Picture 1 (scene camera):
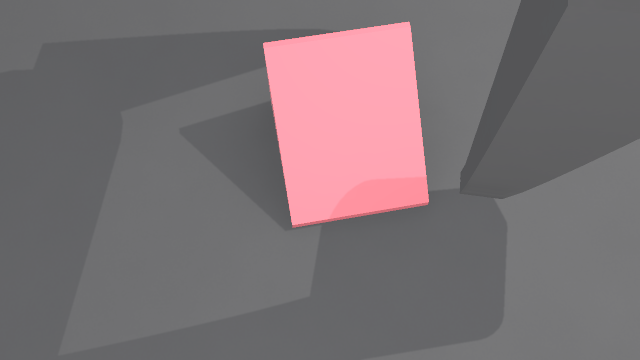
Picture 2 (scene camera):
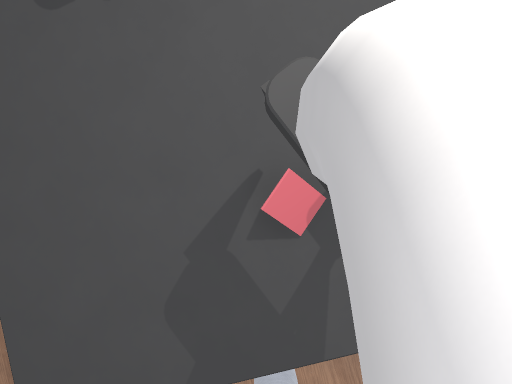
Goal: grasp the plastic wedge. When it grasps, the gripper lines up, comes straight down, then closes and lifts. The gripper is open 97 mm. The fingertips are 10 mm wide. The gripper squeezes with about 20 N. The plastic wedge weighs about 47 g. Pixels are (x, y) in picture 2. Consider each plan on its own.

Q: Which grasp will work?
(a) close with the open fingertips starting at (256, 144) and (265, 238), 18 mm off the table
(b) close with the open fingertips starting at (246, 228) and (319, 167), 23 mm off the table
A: (b)
